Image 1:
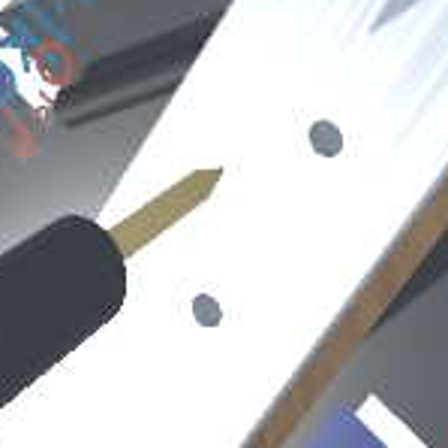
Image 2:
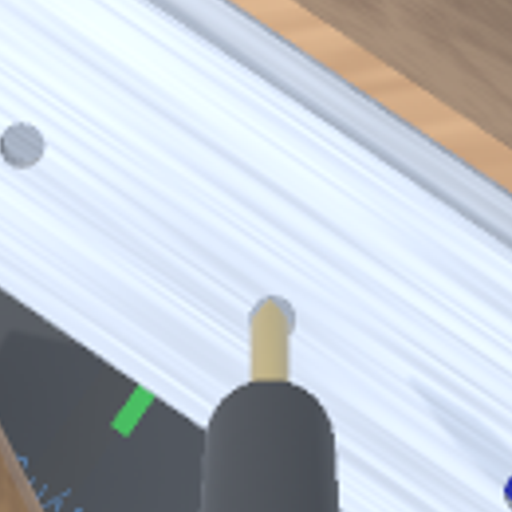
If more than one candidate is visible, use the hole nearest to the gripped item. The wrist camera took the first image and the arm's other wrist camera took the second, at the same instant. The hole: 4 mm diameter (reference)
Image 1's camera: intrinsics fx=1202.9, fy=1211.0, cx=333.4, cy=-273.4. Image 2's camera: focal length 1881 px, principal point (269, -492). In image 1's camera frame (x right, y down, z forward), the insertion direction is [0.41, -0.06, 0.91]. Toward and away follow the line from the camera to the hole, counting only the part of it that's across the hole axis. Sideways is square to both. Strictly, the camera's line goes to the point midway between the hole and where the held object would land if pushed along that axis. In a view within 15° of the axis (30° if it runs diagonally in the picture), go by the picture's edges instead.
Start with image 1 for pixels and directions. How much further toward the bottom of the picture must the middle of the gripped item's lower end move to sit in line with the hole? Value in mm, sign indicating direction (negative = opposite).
4.3

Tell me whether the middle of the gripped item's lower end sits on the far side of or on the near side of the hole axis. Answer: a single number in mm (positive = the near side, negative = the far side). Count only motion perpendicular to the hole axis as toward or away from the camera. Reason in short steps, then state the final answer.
Image 1: tip at (222, 168), hole at (325, 138)
Image 2: tip at (269, 302), hole at (273, 318)
Let g be the gap along the axis, d the offset away from image 1's camera, and s the offset downward in image 1
s ≈ -4.3 mm
In image 1 it looks 9.5 mm out along the axis: 0.55 g + 0.84 d + 0.02 s = 9.5
In image 2 it looks -1.2 mm out along the axis: 0.4 g - 0.61 d + 0.69 s = -1.2
Solving: g = 10.9 mm, d = 4.3 mm
Answer: -4.3

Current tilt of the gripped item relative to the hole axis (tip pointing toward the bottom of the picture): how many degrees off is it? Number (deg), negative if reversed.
2

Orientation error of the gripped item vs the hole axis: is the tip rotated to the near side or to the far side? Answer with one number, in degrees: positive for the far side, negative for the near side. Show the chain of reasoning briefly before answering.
Tip at (222, 168)
30 mm back along its center line: (25, 310)
If it were straight, that would be at (25, 327)
The difference has a component of 9.0 px to the near side
At about 10.07 px/mm, that's 9.0 / 10.07 = 0.9 mm
Its back end leans asin(0.9 / 30) = 2° that way, so its tip points to the far side
Answer: 2
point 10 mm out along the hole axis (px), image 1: (282, 177)
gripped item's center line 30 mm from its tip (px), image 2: (269, 497)
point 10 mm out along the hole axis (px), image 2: (268, 371)
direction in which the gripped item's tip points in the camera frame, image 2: [0.00, 0.00, 1.00]
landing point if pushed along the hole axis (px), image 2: (275, 248)
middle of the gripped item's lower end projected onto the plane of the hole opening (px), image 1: (274, 127)
